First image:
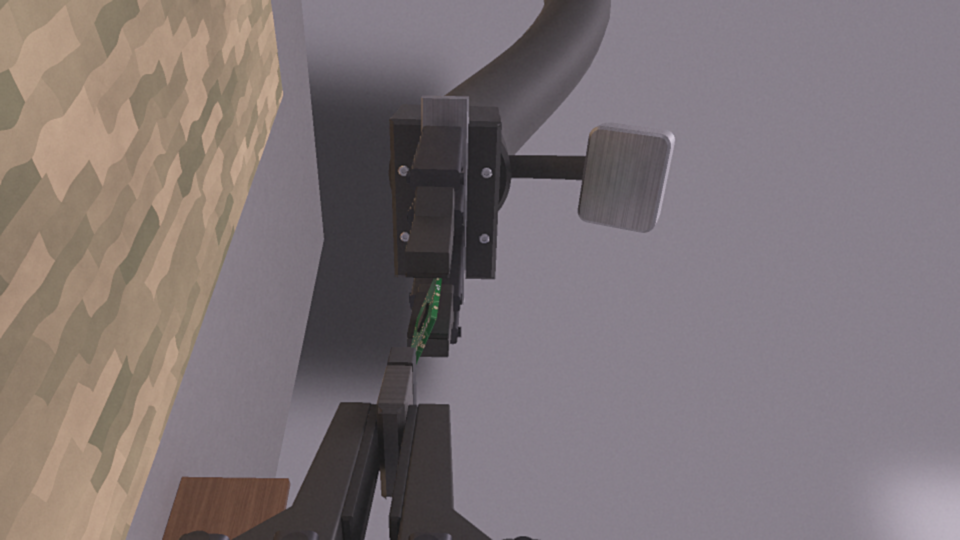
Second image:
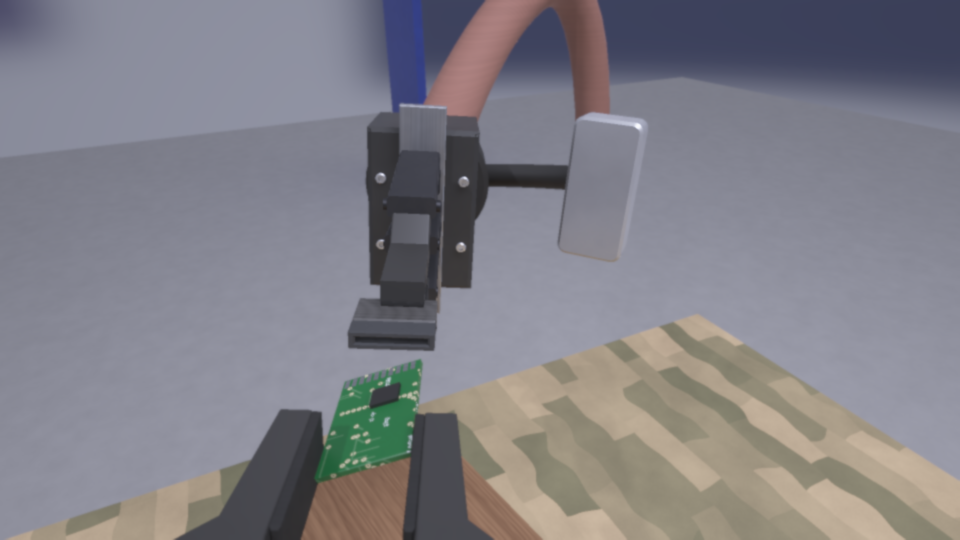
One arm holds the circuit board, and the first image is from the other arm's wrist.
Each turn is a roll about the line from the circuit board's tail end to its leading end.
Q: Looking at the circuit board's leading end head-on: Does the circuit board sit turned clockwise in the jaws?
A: yes
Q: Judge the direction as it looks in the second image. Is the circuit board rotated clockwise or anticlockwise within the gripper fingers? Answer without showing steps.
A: anticlockwise
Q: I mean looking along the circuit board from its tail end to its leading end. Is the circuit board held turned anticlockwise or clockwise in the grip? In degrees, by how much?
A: 21° anticlockwise
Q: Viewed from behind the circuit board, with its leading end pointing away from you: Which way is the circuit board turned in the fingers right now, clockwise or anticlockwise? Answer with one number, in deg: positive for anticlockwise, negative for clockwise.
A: 21
